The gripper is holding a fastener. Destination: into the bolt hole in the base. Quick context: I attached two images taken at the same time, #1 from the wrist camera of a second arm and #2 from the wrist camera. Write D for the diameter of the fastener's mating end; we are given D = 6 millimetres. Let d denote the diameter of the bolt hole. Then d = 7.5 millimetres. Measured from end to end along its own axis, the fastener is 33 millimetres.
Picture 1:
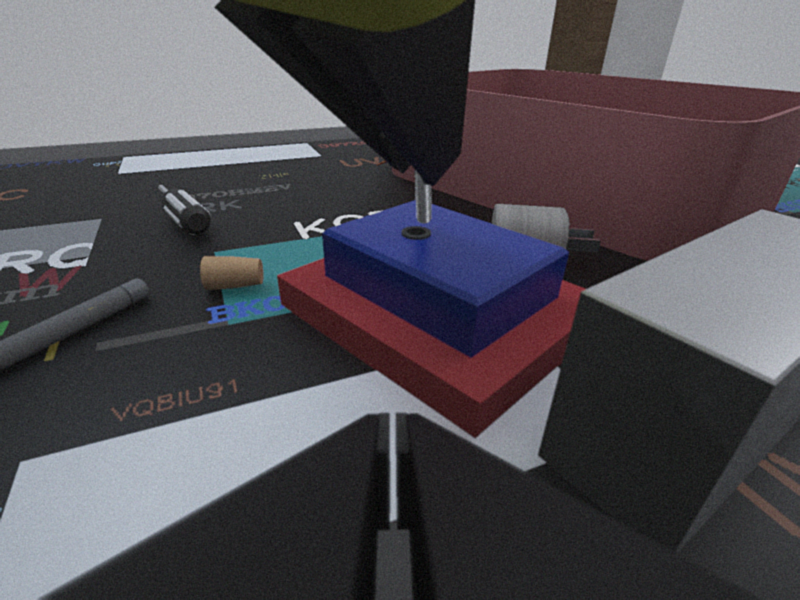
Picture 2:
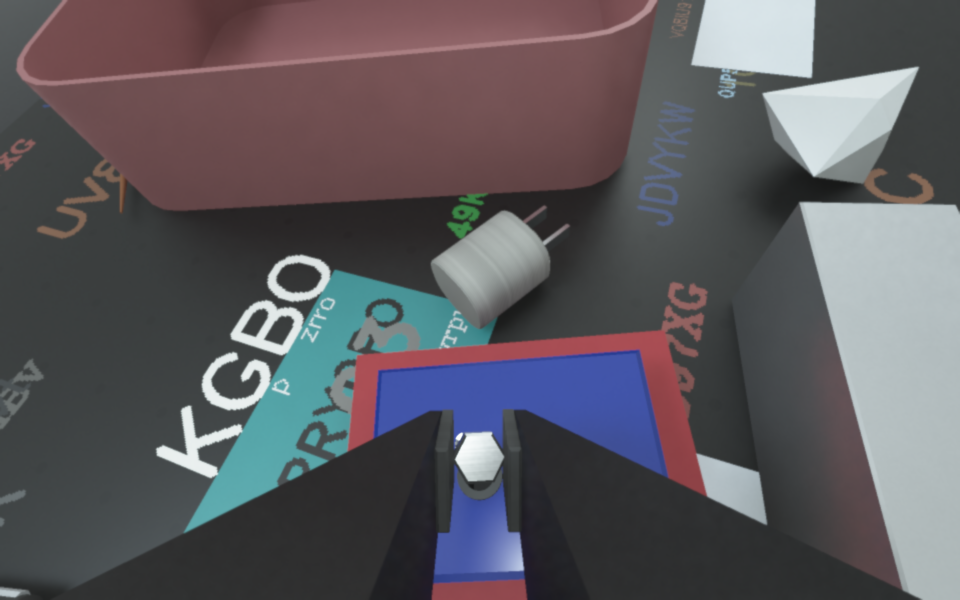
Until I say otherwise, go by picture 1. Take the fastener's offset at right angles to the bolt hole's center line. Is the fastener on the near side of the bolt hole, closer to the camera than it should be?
No

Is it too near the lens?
No

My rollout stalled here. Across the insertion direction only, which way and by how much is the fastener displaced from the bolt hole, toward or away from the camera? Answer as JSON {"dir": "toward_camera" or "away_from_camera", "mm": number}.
{"dir": "away_from_camera", "mm": 7.5}

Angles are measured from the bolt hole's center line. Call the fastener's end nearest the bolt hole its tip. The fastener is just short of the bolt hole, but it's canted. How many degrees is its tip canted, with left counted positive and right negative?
-3°

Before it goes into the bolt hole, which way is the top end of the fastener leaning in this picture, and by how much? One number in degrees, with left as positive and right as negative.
3°

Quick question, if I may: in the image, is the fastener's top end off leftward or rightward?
It is off 3° leftward.

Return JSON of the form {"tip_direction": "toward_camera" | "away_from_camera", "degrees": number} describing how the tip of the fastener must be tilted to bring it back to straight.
{"tip_direction": "toward_camera", "degrees": 21}

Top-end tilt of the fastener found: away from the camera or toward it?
The top end is tilted 21° toward the camera.

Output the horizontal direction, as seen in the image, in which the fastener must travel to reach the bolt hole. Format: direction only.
left
